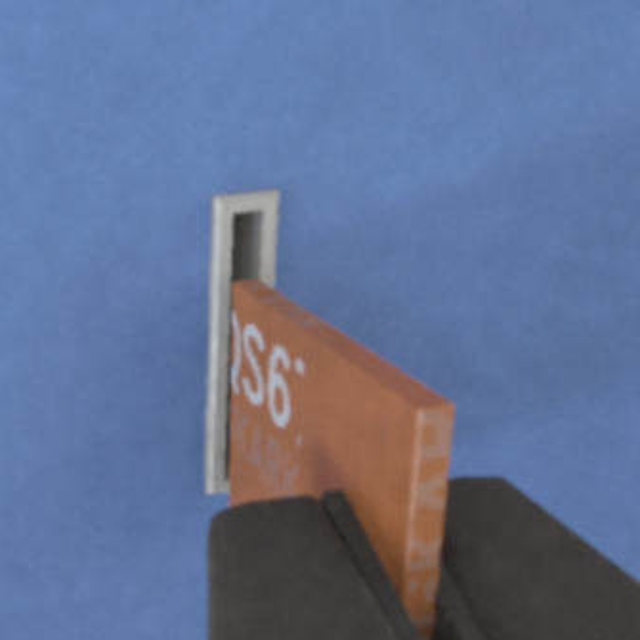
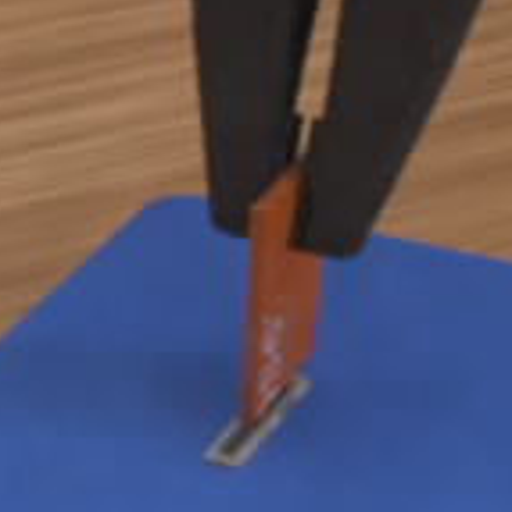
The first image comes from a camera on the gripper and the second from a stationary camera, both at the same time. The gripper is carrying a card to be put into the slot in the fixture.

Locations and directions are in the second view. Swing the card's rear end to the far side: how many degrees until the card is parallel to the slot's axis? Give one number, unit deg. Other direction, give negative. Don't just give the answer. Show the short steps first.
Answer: Leading end at (277, 385)
30 mm back along its center line: (290, 187)
If it were straight, that would be at (289, 185)
The difference has a component of 2.1 px to the near side
At about 3.11 px/mm, that's 2.1 / 3.11 = 0.7 mm
Its rear end leans asin(0.7 / 30) = 1° that way, so its leading end points to the far side
Answer: +1

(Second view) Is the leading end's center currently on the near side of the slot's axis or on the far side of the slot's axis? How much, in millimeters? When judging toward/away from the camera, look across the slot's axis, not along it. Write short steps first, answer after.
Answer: The second view: leading end at (277, 385), slot at (258, 414)
The first view: leading end at (241, 414), slot at (242, 352)
Let g be the gap along the axis, d the offset away from the second view's camera, and s the offset to the right in the second view
s ≈ 2.4 mm
In the second view it looks 4.1 mm out along the axis: 0.87 g + 0.49 d = 4.1
In the first view it looks 3.6 mm out along the axis: 0.46 g + 0.8 d - 0.39 s = 3.6
Solving: g = 2.2 mm, d = 4.4 mm
Answer: far side, 4.4 mm

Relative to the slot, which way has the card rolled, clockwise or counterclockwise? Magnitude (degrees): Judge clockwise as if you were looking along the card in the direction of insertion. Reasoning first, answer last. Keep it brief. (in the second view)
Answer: Across its leading end, its midline runs from (269, 383) to (284, 387)
Matched to the slot, that would run from (270, 383) to (284, 387)
So it's rolled about 1° counterclockwise
Answer: counterclockwise, 1°

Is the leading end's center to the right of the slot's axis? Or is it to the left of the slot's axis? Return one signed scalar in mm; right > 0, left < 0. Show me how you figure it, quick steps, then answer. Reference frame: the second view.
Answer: Leading end at (277, 385), slot at (258, 414)
Gap along the axis ≈ 2.3 mm
Pushed straight in, it lands at (276, 400)
Its miss has a component of 17.3 px right
Scale that way ≈ 7.29 px/mm
Offset = 17.3 / 7.29 = 2.4 mm
Answer: +2.4
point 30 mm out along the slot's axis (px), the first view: (412, 497)
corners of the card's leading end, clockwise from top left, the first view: (231, 281), (256, 278), (250, 536), (227, 539)
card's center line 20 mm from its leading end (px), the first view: (338, 510)
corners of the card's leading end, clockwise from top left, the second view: (299, 346), (313, 349), (252, 427), (238, 423)
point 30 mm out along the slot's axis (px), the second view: (269, 214)
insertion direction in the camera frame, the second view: [-0.06, 0.84, 0.54]
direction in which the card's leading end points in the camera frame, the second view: [-0.07, 0.83, 0.56]
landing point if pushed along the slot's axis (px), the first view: (232, 405)
